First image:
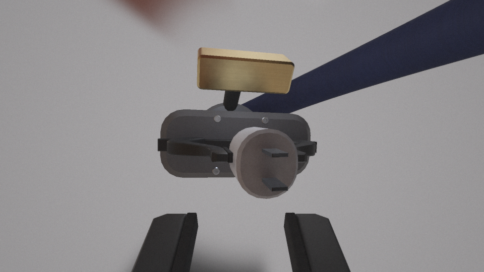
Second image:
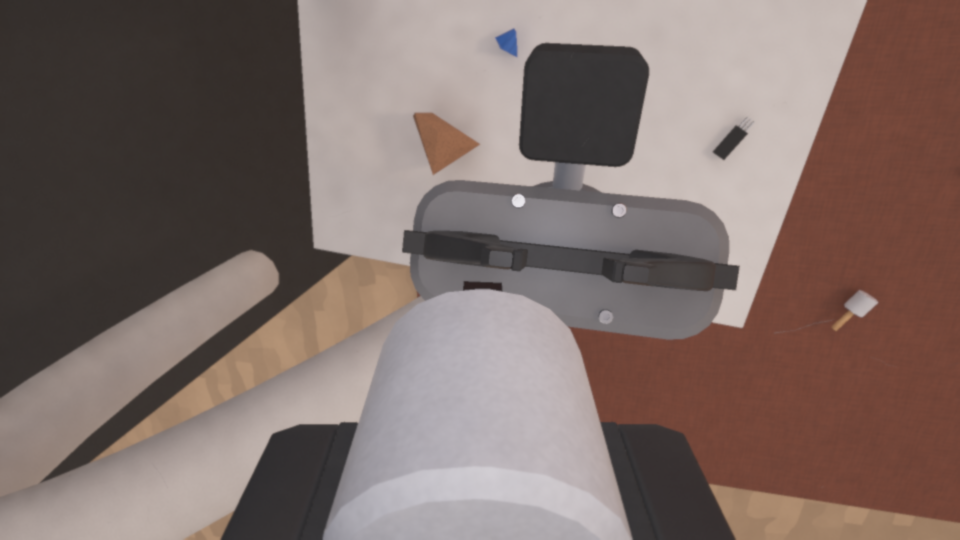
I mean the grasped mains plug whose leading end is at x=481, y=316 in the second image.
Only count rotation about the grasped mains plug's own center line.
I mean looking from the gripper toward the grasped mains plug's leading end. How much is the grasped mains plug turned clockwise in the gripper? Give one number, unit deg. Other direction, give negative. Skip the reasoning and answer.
2
